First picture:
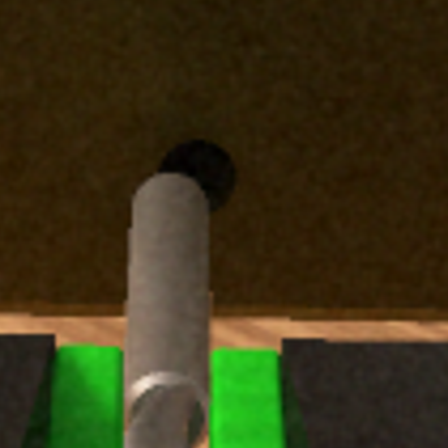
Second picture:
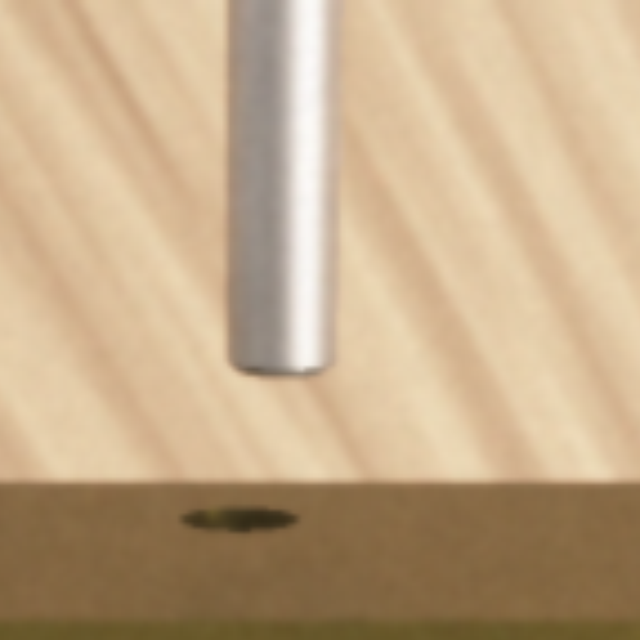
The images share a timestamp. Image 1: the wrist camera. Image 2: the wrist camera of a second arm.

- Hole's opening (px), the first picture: x=197, y=177
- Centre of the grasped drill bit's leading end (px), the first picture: x=170, y=207
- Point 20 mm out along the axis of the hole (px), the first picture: x=199, y=323
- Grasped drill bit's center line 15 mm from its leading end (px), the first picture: x=168, y=312
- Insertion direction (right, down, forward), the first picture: [0.01, -0.37, 0.93]
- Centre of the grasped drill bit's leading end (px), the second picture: x=281, y=370
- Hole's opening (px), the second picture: x=239, y=519
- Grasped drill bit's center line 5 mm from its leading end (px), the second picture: x=283, y=189
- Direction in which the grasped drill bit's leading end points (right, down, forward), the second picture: [0.00, 0.92, 0.40]
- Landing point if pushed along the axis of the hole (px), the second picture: x=280, y=518
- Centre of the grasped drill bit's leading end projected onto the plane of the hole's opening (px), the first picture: x=170, y=179
